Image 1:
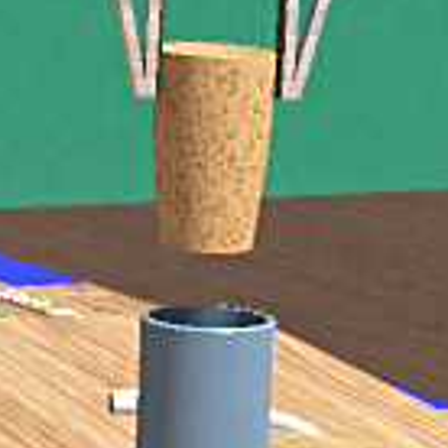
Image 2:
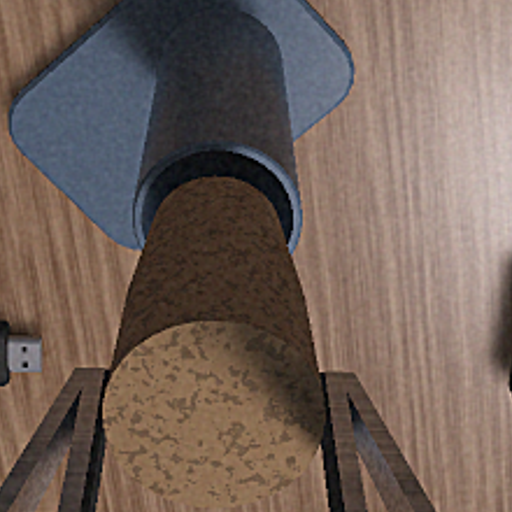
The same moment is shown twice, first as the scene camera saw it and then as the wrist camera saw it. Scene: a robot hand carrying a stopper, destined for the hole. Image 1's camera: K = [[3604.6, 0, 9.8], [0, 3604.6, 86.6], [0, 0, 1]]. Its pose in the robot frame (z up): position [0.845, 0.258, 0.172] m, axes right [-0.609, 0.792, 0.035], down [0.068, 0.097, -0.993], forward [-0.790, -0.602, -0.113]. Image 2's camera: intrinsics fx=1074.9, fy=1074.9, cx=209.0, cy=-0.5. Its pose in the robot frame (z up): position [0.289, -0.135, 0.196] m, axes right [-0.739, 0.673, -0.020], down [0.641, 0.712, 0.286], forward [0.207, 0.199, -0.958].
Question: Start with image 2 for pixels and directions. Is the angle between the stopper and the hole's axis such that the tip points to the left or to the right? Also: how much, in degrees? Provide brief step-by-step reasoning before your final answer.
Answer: Tip at x=216, y=234
30 mm back along its center line: x=214, y=391
If it were straight, that would be at x=212, y=387
The difference has a component of 2.3 px to the right
At about 10.25 px/mm, that's 2.3 / 10.25 = 0.2 mm
Its rear end leans asin(0.2 / 30) = 0° that way
Final answer: 0 deg

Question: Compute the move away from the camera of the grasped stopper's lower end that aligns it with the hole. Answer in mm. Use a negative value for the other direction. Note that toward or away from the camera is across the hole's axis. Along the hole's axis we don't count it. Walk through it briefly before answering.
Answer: Image 2: tip at x=216, y=234, hole at x=217, y=220
Image 1: tip at x=205, y=244, hole at x=207, y=317
Let g be the gap along the axis, d the offset away from image 2's camera, and s the offset to the right in image 2
s ≈ 0.0 mm
In image 2 it looks 1.8 mm out along the axis: 0.47 g + 0.88 d = 1.8
In image 1 it looks 12.5 mm out along the axis: 0.98 g - 0.17 d + 0.04 s = 12.5
Solving: g = 12.0 mm, d = -4.4 mm
Final answer: 4.4

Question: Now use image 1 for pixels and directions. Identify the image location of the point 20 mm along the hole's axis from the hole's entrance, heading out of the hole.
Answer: x=212, y=202

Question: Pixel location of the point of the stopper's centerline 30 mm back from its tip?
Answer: x=214, y=72

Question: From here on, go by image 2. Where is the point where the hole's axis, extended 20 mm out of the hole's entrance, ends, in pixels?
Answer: x=214, y=301

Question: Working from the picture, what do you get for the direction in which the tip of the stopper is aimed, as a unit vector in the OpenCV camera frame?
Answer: [0.01, -0.30, 0.95]

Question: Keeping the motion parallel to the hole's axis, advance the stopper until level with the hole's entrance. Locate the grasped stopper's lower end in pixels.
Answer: x=217, y=190

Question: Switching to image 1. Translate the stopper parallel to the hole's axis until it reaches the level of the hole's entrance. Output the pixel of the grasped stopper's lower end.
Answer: x=202, y=312
